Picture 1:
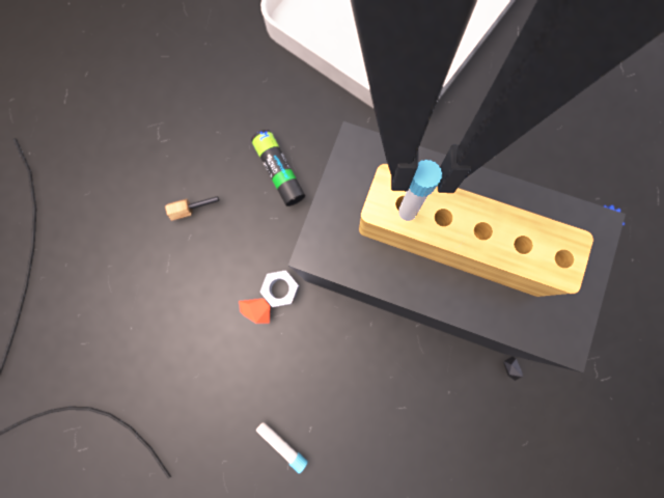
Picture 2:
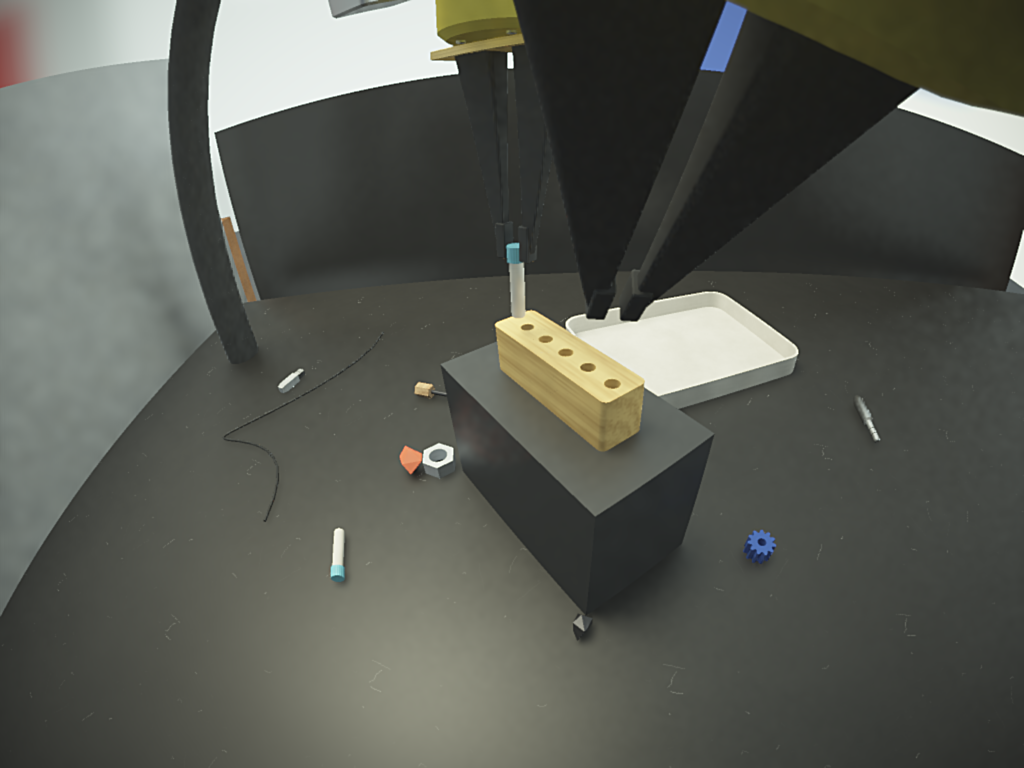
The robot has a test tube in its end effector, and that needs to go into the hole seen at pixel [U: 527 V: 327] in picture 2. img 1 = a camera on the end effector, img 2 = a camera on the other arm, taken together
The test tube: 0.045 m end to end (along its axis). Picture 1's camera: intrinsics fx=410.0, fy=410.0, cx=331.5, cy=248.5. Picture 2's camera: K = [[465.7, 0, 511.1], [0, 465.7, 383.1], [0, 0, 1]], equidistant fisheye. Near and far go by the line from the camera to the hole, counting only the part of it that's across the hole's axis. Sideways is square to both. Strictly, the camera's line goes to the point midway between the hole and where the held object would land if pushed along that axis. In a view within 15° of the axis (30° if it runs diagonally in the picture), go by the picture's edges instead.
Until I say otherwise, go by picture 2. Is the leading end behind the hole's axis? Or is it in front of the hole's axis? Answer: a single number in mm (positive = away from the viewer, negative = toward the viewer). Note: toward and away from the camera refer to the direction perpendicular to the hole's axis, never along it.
-5
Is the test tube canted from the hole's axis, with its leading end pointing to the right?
No
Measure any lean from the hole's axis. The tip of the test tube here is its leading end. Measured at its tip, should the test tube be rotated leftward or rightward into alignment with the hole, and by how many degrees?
Rightward, 2°
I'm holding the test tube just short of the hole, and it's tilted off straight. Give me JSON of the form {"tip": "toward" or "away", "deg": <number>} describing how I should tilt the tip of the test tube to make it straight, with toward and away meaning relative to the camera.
{"tip": "away", "deg": 3}
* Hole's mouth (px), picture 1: (404, 204)
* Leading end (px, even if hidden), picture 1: (407, 212)
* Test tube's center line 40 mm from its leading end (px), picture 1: (424, 178)
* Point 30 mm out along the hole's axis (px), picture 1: (415, 184)
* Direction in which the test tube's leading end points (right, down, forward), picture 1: [0.03, 0.22, 0.98]
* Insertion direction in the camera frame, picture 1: [0.03, 0.16, 0.99]
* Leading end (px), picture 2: (518, 316)
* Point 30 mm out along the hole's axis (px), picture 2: (524, 283)
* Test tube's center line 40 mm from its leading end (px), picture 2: (516, 253)
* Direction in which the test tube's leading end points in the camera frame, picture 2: [0.04, 0.84, 0.55]
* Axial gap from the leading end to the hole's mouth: 11 mm
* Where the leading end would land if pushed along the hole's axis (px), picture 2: (520, 331)
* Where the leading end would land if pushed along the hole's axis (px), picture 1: (403, 218)
